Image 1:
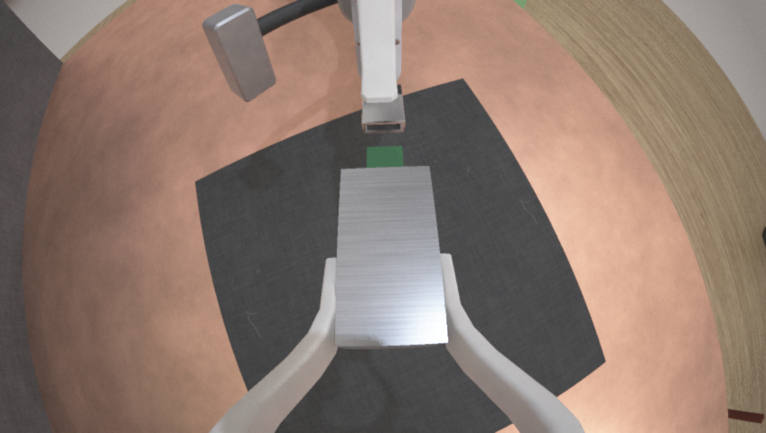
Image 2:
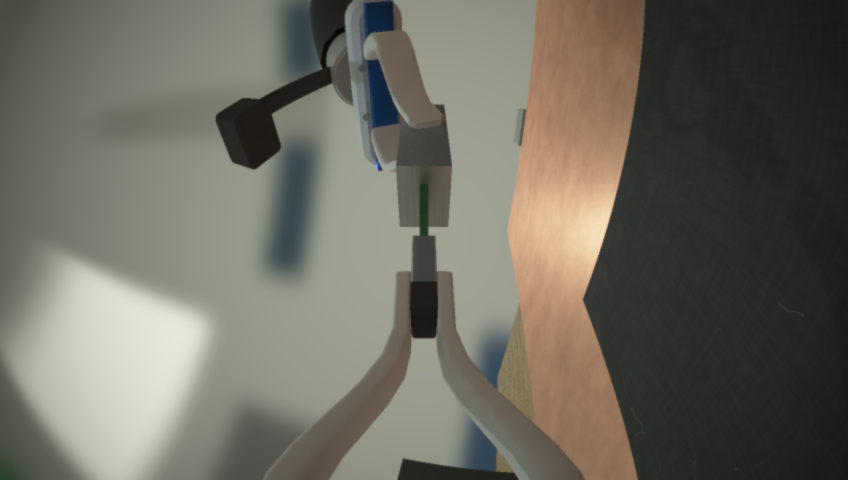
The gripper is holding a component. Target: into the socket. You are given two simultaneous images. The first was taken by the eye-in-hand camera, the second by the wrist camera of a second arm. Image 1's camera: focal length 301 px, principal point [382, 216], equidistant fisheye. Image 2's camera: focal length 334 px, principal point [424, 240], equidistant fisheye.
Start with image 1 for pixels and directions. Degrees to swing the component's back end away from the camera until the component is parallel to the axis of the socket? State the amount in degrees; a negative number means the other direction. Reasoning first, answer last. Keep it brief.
If it were straight, the component would be seen about 50° from end-on
It's seen about 50° from end-on
Its back end leans 50 - 50 = 0°
So: 0
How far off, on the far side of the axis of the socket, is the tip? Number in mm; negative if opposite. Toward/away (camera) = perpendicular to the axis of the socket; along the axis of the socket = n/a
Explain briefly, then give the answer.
Image 1: tip at [384, 148], socket at [383, 127]
Image 2: tip at [424, 229], socket at [423, 254]
Let g be the gap along the axis, d the offset away from image 1's camera, and s the offset to the right in image 1
s ≈ 0.0 mm
In image 1 it looks 7.8 mm out along the axis: 0.72 g + 0.7 d = 7.8
In image 2 it looks 0.0 mm across the axis (right is positive): 1.0 d = 0.0
Solving: g = 10.8 mm, d = 0.0 mm
So: 0.0
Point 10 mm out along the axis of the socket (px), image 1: [384, 146]
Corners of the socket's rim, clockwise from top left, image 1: [366, 125], [400, 124], [400, 130], [367, 131]
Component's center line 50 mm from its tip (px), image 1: [389, 283]
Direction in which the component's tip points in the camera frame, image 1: [-0.03, -0.89, 0.46]
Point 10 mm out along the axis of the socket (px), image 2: [423, 231]
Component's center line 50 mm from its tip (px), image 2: [424, 149]
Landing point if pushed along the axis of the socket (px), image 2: [424, 254]
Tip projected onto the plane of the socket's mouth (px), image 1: [383, 127]
